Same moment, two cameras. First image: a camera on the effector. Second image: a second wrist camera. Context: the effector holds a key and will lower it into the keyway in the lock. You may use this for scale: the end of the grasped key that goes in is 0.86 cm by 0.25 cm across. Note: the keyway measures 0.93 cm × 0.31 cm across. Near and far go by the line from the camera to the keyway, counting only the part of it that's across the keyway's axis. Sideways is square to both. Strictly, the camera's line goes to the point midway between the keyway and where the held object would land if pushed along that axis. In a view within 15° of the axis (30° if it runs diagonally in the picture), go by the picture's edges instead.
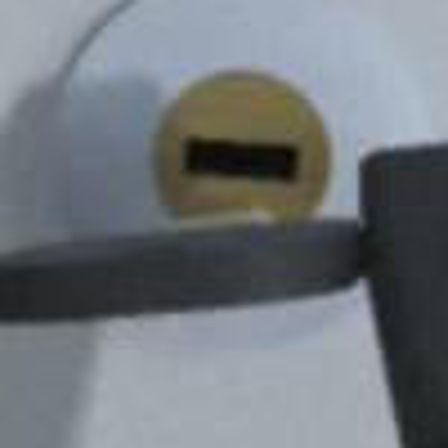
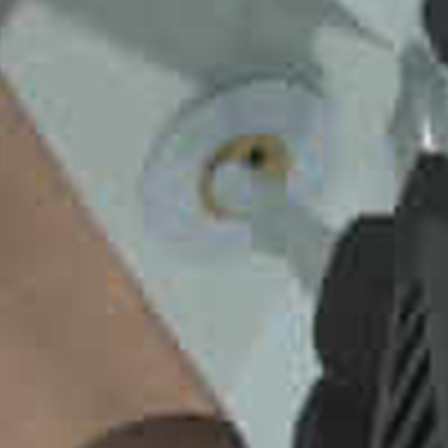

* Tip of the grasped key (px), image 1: (244, 225)
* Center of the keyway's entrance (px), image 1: (241, 160)
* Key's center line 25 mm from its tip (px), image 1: (204, 249)
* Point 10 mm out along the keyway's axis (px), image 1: (243, 164)
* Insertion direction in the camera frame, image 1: [0.01, -0.02, 1.00]
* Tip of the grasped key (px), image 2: (219, 178)
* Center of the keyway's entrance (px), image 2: (244, 176)
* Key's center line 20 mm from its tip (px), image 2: (299, 245)
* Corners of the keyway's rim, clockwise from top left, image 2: (252, 146), (269, 151), (237, 205), (220, 202)
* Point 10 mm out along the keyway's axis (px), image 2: (279, 216)
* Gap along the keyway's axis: 1.4 mm
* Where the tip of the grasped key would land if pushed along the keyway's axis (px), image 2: (214, 173)
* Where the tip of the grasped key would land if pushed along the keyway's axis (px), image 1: (244, 224)

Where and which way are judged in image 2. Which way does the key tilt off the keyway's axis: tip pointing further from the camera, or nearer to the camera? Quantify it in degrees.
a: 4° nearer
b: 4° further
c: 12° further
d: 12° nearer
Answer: b

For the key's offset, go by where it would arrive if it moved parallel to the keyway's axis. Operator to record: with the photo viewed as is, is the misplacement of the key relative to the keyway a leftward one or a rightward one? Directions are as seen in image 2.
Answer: Leftward

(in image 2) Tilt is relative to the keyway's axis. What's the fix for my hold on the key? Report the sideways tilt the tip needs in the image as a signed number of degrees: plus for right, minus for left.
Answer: 6°

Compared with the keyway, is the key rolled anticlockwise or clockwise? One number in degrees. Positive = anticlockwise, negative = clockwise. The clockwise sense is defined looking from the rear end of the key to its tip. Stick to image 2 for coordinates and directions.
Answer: +10

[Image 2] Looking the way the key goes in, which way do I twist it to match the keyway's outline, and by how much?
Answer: Clockwise, 10°

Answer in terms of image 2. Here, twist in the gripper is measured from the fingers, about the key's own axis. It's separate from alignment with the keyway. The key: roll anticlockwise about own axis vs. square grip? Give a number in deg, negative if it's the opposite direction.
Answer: 0

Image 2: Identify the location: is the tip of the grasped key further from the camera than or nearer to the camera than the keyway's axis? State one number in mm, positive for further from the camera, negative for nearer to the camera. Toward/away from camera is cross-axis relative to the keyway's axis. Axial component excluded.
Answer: -4.3
